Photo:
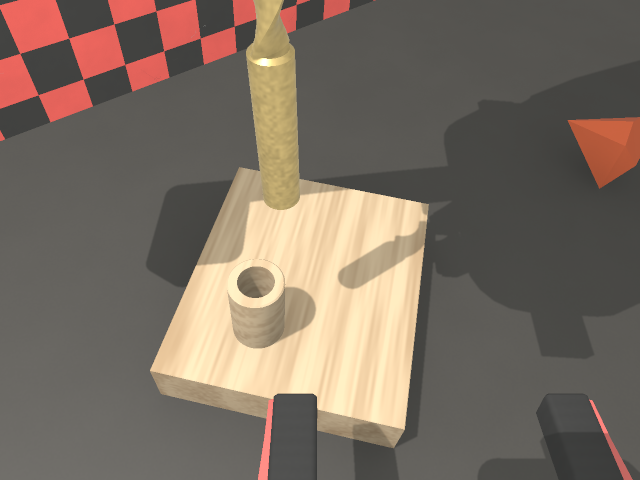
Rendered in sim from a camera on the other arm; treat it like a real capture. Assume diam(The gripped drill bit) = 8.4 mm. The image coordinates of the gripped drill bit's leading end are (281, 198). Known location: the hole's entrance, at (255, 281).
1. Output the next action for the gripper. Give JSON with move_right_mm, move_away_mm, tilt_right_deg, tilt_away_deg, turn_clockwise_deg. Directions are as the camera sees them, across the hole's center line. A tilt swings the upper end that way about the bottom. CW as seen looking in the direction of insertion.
{"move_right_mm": -6.9, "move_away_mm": -3.5, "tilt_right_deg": 3, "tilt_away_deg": 0, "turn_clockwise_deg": 0}
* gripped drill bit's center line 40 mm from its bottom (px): (269, 37)
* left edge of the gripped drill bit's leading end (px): (267, 199)
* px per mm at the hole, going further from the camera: 3.2
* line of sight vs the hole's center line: 33°
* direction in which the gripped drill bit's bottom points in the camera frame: [-0.01, 0.61, 0.79]
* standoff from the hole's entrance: 29.1 mm
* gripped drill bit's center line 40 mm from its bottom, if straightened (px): (282, 37)
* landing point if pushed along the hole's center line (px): (281, 270)
